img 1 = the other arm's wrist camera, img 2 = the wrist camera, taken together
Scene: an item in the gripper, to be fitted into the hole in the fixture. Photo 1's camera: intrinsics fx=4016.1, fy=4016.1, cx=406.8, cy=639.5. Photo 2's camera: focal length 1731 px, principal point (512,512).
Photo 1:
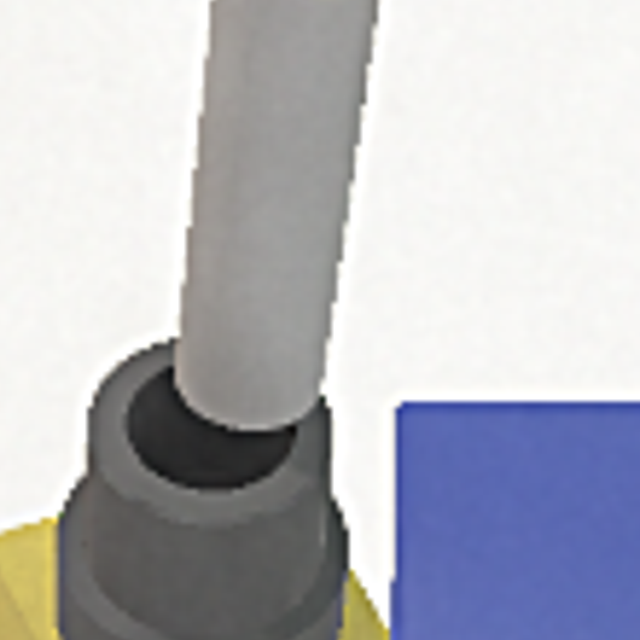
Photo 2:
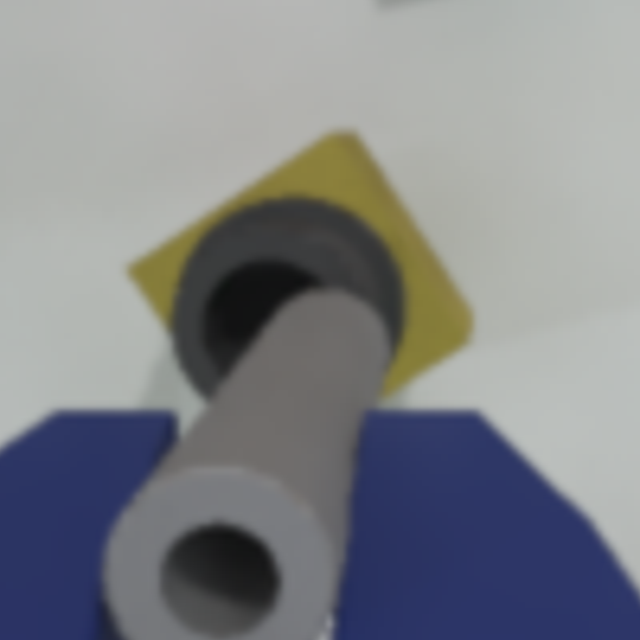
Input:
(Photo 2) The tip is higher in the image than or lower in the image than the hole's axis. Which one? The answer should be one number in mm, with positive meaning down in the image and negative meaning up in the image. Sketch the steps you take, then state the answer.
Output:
Tip at (327,351), hole at (270,328)
Gap along the axis ≈ 0.4 mm
Pushed straight in, it lands at (327,351)
Its miss has a component of 22.7 px down in the image
Scale that way ≈ 11.44 px/mm
Offset = 22.7 / 11.44 = 2.0 mm
=> 2.0
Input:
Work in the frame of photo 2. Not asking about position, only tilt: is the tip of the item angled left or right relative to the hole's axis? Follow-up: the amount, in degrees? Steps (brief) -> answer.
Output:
Tip at (327,351)
50 mm back along its center line: (269,474)
If it were straight, that would be at (246,450)
The difference has a component of 22.4 px right
At about 16.94 px/mm, that's 22.4 / 16.94 = 1.3 mm
Its back end leans asin(1.3 / 50) = 1° that way, so its tip points left
=> left, 1°
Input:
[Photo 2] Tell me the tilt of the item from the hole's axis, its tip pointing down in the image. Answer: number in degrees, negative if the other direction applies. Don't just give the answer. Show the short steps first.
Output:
Tip at (327,351)
50 mm back along its center line: (269,474)
If it were straight, that would be at (246,450)
The difference has a component of 24.5 px down in the image
At about 16.66 px/mm, that's 24.5 / 16.66 = 1.5 mm
Its back end leans asin(1.5 / 50) = 2° that way, so its tip points up in the image
=> -2
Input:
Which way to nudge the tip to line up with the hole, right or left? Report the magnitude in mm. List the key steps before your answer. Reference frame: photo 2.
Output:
Tip at (327,351), hole at (270,328)
Gap along the axis ≈ 0.4 mm
Pushed straight in, it lands at (327,351)
Its miss has a component of 56.7 px right
Scale that way ≈ 11.46 px/mm
Offset = 56.7 / 11.46 = 4.9 mm
=> left, 4.9 mm
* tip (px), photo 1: (248,373)
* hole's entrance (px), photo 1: (211,424)
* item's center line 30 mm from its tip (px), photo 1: (286,68)
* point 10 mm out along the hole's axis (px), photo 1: (217,331)
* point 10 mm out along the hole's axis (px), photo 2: (255,341)
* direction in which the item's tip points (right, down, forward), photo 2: [-0.04, -0.24, 0.97]
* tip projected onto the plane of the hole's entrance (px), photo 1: (248,376)
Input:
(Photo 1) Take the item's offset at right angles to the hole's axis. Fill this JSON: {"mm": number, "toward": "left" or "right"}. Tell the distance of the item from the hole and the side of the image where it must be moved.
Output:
{"mm": 2.4, "toward": "left"}
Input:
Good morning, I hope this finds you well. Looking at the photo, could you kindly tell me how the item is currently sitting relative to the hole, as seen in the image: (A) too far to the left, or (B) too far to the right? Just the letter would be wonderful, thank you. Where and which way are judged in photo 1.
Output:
B
